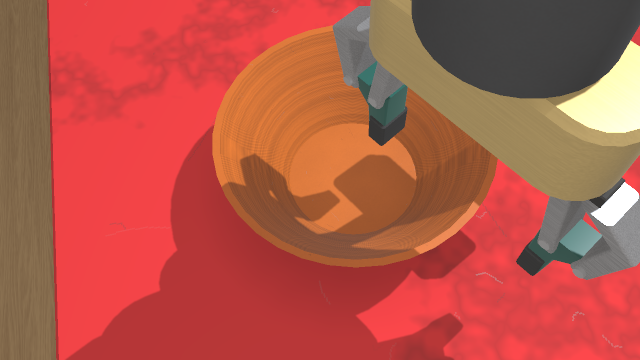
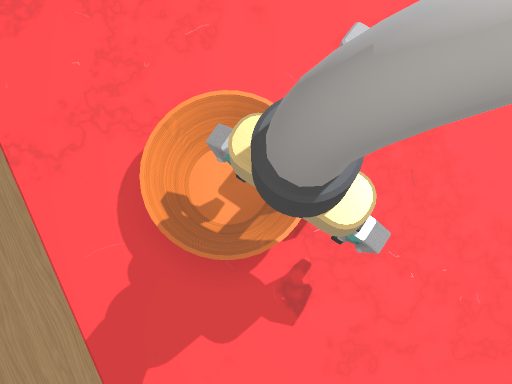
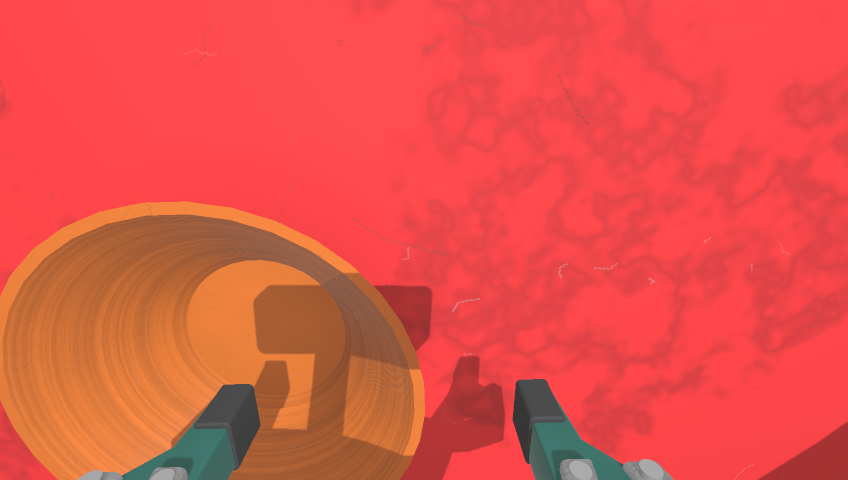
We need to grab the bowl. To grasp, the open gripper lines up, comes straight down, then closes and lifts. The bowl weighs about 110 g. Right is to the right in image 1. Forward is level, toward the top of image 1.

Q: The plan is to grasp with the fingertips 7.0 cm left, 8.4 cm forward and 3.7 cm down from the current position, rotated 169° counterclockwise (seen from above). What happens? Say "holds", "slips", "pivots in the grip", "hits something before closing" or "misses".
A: pivots in the grip
